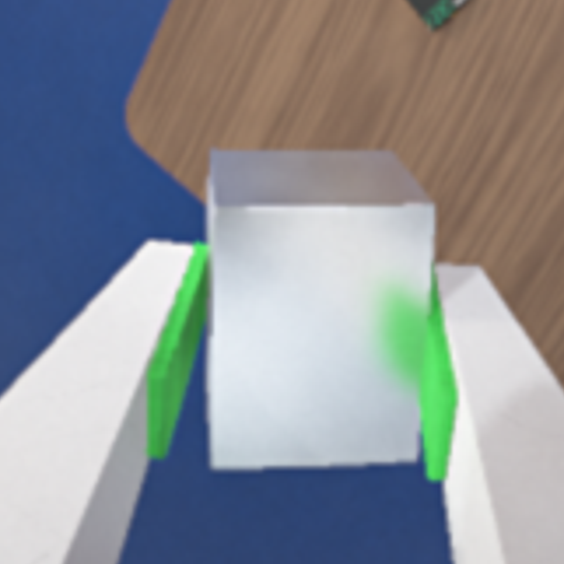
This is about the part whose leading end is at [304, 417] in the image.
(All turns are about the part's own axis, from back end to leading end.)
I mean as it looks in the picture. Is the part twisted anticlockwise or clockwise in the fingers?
anticlockwise

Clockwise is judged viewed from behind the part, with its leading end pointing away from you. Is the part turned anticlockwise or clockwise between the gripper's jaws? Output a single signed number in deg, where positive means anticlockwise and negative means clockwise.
8

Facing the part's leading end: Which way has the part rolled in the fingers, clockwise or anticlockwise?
clockwise

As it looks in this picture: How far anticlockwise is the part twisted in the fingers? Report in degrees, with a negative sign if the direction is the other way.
8
